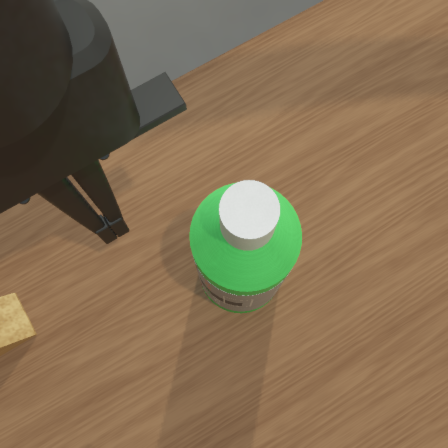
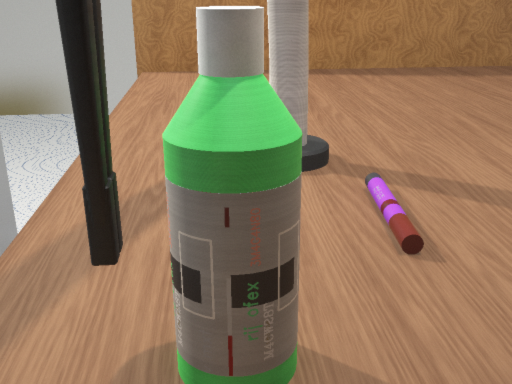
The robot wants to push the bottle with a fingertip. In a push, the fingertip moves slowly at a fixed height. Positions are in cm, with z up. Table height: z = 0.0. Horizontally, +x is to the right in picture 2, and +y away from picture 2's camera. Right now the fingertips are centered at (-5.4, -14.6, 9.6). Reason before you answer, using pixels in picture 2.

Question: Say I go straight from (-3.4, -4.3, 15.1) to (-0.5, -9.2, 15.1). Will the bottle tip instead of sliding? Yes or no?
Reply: Center of mass: (234, 235)
Path: (191, 57) to (249, 72)
The push is 15.1 cm up, and the edge of the base is 3.1 cm past the center of mass.
Tipping takes table friction over about 0.2, and most tables have more.
Answer: Yes
